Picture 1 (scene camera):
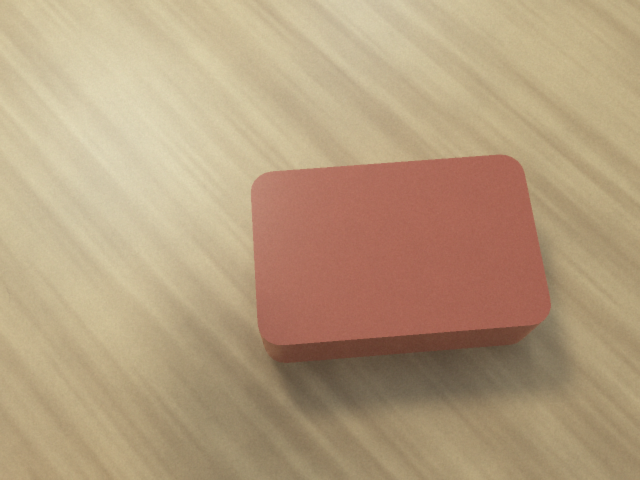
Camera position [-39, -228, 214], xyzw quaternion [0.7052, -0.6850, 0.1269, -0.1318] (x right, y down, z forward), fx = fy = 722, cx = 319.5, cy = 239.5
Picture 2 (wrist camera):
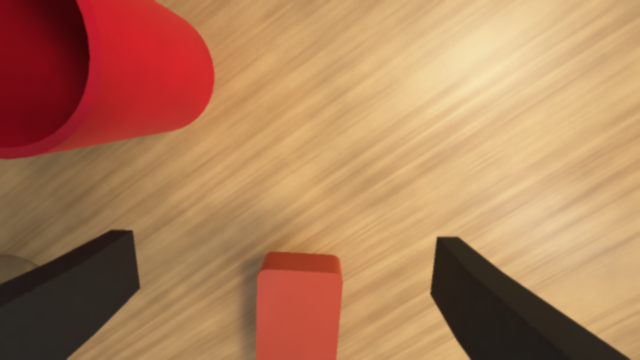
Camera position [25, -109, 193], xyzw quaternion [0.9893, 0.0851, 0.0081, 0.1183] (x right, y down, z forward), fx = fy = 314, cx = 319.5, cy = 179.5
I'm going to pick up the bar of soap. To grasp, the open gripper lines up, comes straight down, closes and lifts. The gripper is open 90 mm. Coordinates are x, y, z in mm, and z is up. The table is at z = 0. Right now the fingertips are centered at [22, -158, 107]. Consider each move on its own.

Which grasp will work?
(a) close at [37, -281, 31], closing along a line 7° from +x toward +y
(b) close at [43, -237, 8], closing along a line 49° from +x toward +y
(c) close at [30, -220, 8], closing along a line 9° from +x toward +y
(c)
